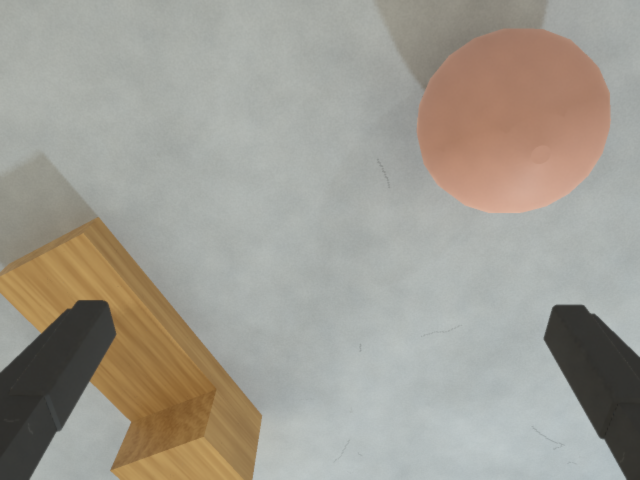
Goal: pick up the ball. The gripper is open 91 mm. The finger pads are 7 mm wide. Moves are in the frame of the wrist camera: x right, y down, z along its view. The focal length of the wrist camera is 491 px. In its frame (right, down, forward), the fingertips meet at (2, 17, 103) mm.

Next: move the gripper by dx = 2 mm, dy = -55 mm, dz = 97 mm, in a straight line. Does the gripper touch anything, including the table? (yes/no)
yes
